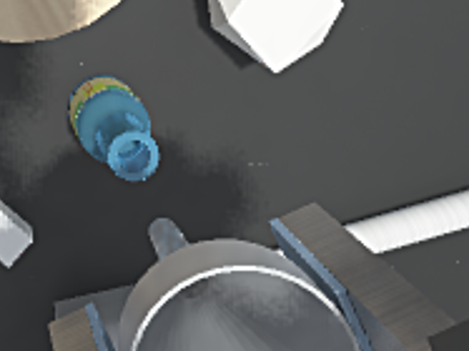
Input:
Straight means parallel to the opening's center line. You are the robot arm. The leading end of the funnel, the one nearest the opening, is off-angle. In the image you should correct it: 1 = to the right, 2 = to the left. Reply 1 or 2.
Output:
2
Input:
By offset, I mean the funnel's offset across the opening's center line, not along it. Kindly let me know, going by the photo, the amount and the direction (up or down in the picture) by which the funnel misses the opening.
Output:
Down, 6.4 mm
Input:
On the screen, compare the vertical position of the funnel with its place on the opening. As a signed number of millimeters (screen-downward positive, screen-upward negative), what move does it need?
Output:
-6.4 mm
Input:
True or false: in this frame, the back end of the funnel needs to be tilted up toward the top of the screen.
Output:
False
